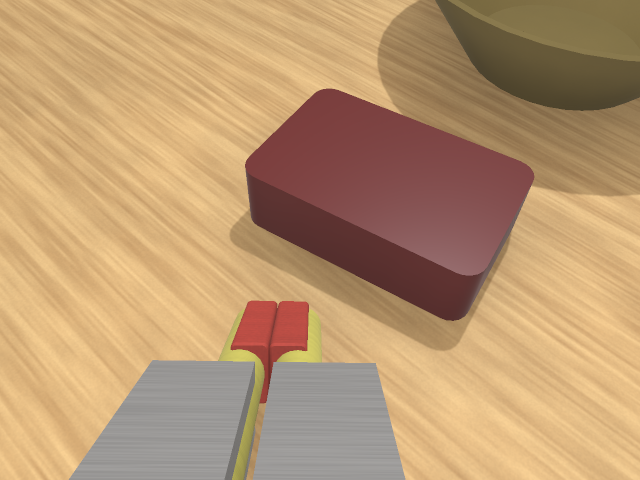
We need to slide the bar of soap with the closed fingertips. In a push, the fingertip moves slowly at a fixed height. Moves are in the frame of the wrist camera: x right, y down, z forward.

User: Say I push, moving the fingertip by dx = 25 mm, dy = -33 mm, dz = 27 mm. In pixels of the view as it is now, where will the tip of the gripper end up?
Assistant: (357, 216)

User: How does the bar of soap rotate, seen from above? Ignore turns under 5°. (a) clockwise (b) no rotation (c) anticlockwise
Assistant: b
